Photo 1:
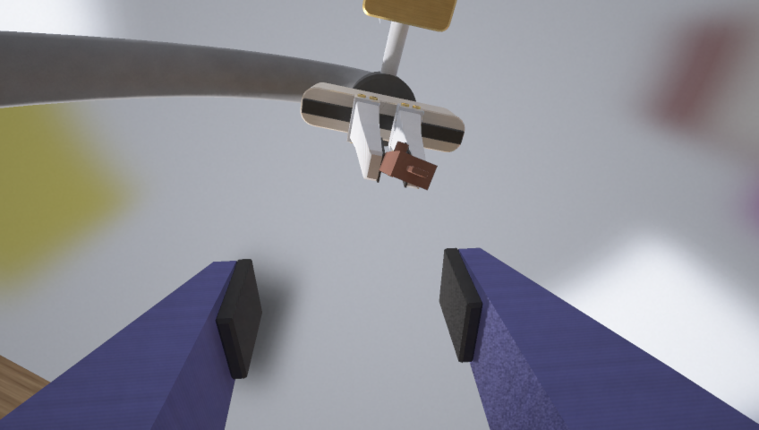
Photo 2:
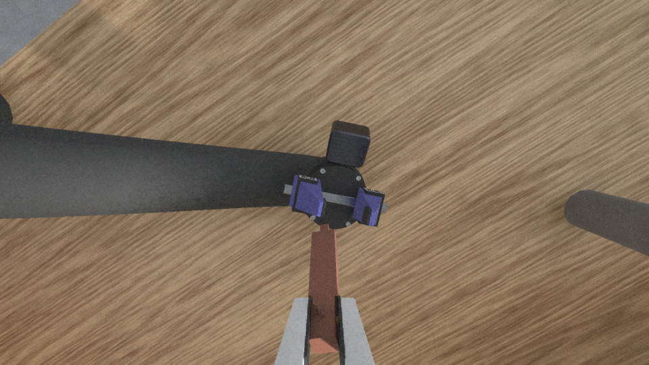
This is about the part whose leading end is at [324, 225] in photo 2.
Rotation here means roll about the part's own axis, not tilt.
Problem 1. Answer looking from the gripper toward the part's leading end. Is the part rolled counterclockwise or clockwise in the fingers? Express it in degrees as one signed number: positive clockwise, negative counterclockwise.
-10
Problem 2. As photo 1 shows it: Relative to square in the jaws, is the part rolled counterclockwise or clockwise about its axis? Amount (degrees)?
10° clockwise
